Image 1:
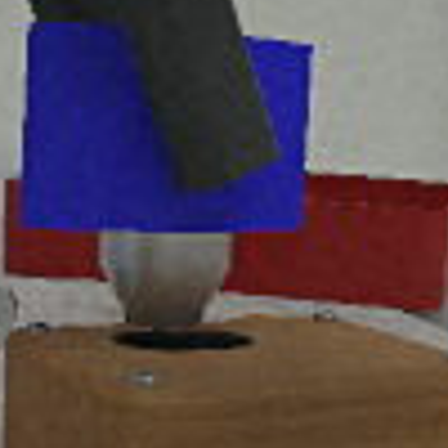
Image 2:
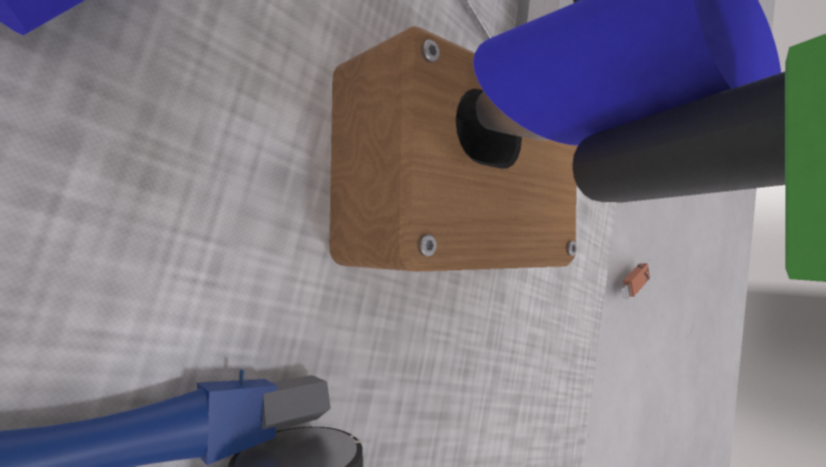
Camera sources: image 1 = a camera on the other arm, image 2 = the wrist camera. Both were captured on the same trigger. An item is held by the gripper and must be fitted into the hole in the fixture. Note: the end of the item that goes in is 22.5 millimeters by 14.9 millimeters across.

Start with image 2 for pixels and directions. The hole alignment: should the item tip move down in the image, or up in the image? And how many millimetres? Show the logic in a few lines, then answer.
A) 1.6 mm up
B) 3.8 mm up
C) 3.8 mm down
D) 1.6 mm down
Tip at (492, 112), hole at (491, 130)
Gap along the axis ≈ 2.3 mm
Pushed straight in, it lands at (484, 114)
Its miss has a component of 16.3 px up in the image
Scale that way ≈ 4.33 px/mm
Offset = 16.3 / 4.33 = 3.8 mm
Answer: C
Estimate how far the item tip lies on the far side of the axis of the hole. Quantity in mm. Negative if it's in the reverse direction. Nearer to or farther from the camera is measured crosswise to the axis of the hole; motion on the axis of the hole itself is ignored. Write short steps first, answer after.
Image 2: tip at (492, 112), hole at (491, 130)
Image 1: tip at (162, 323), hole at (183, 339)
Let g be the gap along the axis, d the offset away from image 2's camera, and s the offset downward in image 2
s ≈ -3.8 mm
In image 2 it looks 1.0 mm out along the axis: 0.8 g + 0.6 d + 0.01 s = 1.0
In image 1 it looks -3.7 mm across the axis (right is positive): 0.67 d + 0.74 s = -3.7
Solving: g = 2.3 mm, d = -1.3 mm
Answer: -1.3
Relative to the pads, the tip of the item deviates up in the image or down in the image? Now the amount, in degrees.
0 degrees
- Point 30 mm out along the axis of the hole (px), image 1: (193, 159)
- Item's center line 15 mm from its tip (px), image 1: (167, 234)
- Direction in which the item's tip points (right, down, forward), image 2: [-0.67, 0.00, 0.74]
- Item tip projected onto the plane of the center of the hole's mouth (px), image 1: (162, 336)
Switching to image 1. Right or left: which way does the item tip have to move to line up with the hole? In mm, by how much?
3.6 mm right
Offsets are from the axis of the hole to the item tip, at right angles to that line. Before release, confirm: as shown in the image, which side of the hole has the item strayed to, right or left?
Left
